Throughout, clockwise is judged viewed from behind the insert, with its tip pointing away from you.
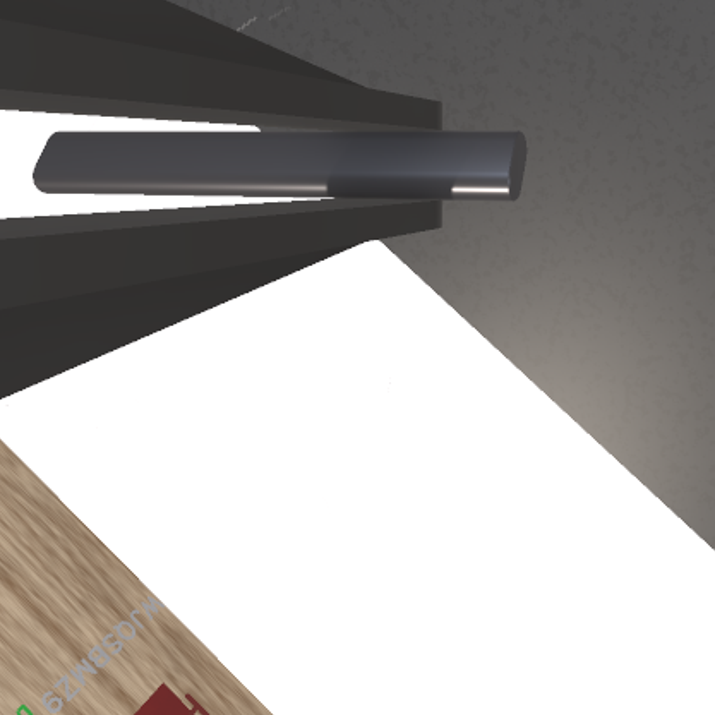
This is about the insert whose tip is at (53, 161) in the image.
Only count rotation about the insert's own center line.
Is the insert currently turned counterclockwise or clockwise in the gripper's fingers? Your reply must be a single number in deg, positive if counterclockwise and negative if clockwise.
-28

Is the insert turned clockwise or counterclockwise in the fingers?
clockwise
